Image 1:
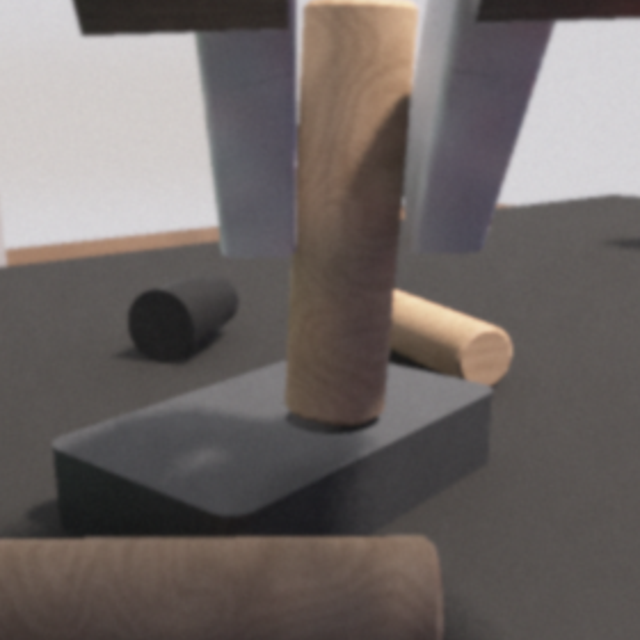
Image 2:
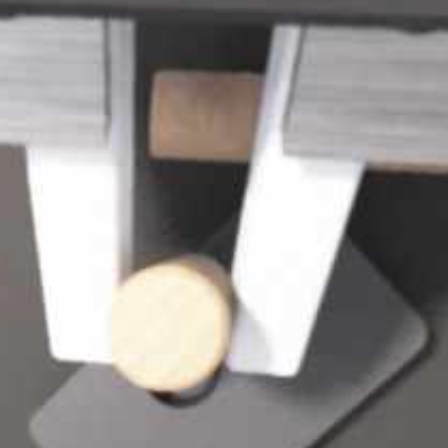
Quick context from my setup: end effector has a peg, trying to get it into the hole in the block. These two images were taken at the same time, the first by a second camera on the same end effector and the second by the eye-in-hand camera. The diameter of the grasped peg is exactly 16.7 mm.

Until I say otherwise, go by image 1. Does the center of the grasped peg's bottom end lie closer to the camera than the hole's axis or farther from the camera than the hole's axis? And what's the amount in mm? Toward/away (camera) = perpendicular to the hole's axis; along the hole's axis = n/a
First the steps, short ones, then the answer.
Tip at (333, 409), hole at (332, 417)
Gap along the axis ≈ 7.5 mm
Pushed straight in, it lands at (333, 450)
Its miss has a component of 33.4 px closer to the camera
Scale that way ≈ 2.01 px/mm
Offset = 33.4 / 2.01 = 16.6 mm
=> 16.6 mm closer
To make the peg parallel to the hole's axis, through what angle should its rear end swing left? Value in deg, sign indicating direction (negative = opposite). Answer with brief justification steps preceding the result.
Tip at (333, 409)
50 mm back along its center line: (355, 95)
If it were straight, that would be at (334, 95)
The difference has a component of 20.5 px right
At about 6.72 px/mm, that's 20.5 / 6.72 = 3.1 mm
Its rear end leans asin(3.1 / 50) = 4° that way, so its tip points left
=> 4
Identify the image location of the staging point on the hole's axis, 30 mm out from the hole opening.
(332, 258)
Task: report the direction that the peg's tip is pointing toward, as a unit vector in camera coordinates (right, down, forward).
[-0.03, 0.95, 0.32]
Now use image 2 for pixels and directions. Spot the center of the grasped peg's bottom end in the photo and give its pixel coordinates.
(191, 296)
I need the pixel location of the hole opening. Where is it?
(181, 369)
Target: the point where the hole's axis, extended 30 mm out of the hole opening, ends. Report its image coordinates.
(180, 397)
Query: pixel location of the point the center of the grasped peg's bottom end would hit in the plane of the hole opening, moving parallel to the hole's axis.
(191, 293)
